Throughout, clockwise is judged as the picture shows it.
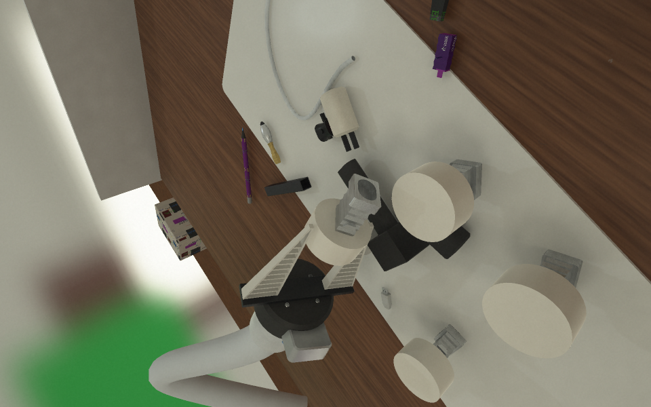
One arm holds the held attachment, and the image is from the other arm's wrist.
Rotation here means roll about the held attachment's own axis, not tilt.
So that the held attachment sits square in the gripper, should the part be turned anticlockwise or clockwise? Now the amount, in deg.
21° anticlockwise
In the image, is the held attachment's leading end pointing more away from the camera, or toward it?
toward
